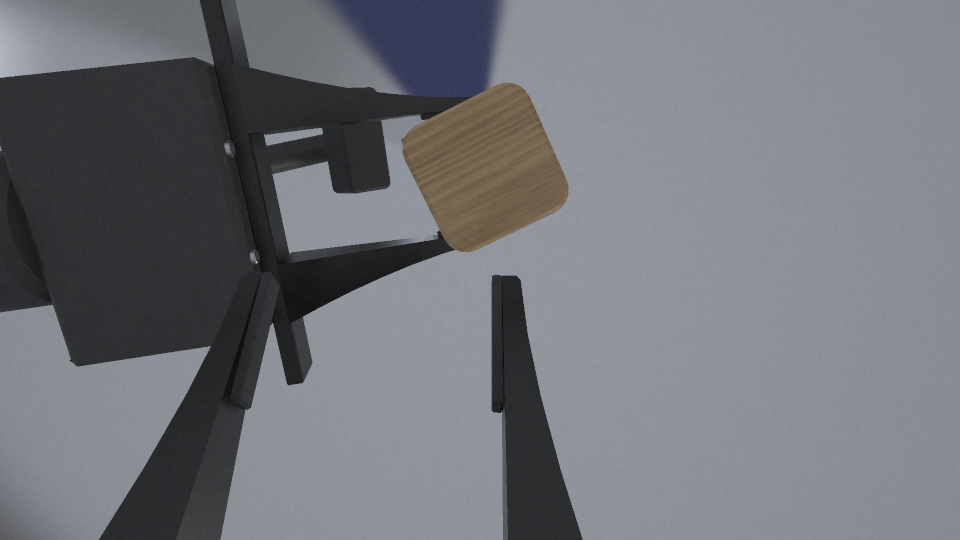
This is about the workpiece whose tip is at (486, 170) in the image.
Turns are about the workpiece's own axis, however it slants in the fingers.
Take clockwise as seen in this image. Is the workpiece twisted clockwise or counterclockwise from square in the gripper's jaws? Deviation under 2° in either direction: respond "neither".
Counterclockwise
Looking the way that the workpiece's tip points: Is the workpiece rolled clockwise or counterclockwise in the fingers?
Clockwise
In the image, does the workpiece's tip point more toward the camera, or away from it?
Toward
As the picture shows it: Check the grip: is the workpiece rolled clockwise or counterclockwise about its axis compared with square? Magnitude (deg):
Counterclockwise, 18.8°
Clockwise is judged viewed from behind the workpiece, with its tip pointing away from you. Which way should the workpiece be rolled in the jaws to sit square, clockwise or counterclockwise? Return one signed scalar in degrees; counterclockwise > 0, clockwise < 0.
18.8
